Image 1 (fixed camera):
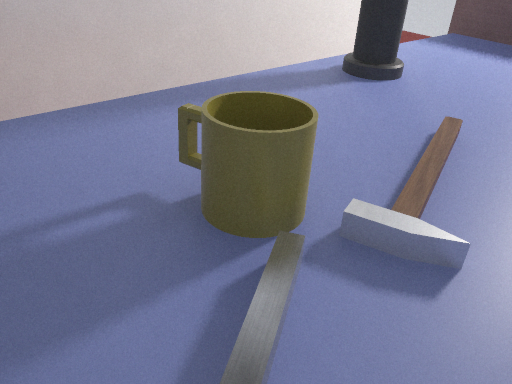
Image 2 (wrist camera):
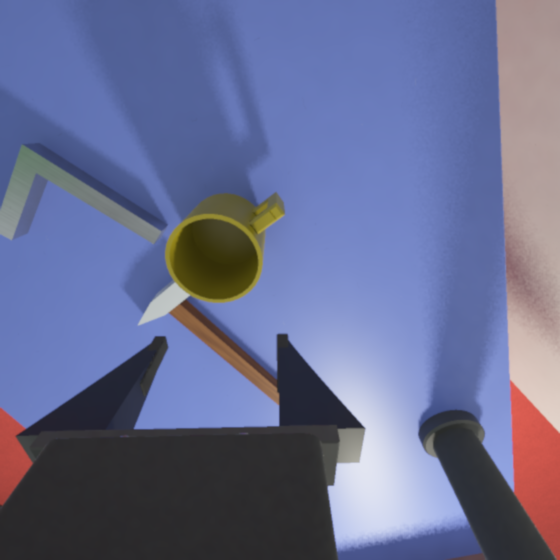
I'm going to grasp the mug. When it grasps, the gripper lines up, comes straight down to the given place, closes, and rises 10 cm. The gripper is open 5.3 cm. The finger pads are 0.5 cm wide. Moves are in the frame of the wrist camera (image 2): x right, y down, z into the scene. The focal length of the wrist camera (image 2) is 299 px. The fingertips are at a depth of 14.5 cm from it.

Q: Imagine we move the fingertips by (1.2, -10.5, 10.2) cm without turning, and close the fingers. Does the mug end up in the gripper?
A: No.
